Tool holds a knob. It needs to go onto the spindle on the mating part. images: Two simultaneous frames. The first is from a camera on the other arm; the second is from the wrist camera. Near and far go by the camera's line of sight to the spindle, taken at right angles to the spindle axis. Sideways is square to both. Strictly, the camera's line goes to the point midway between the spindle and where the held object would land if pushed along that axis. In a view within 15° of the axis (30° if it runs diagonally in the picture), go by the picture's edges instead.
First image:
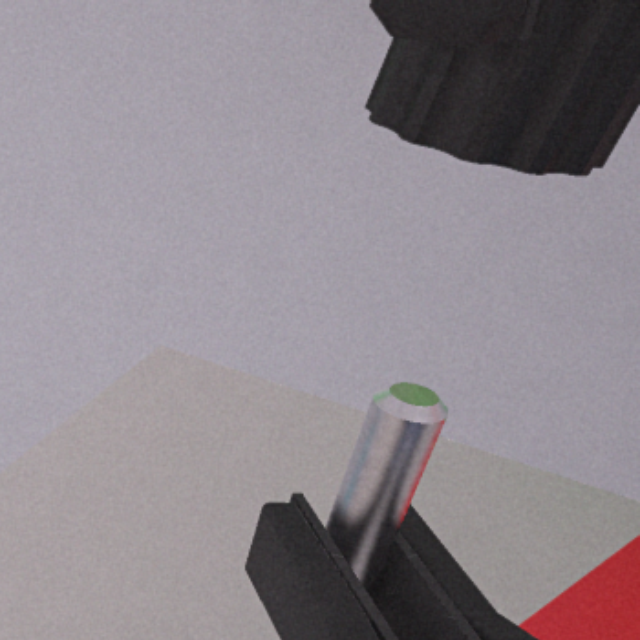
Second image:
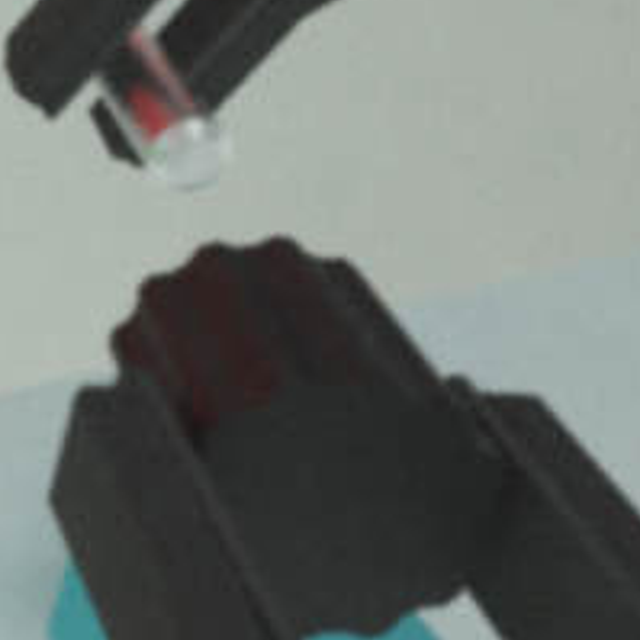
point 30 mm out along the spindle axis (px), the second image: (343,377)
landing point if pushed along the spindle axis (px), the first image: (391,368)
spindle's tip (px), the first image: (414,394)
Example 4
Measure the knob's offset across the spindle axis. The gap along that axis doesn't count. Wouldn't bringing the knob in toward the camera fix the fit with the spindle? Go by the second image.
Yes
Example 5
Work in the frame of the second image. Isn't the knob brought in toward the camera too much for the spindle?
No
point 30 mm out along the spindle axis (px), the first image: (555,36)
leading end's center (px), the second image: (246,355)
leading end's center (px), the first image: (478,134)
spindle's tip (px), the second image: (194,161)
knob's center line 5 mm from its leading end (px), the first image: (510,70)
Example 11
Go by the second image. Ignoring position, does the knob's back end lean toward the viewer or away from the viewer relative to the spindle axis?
toward
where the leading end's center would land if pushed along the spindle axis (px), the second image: (154,205)
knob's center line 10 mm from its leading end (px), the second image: (289,433)
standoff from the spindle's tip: 22 mm
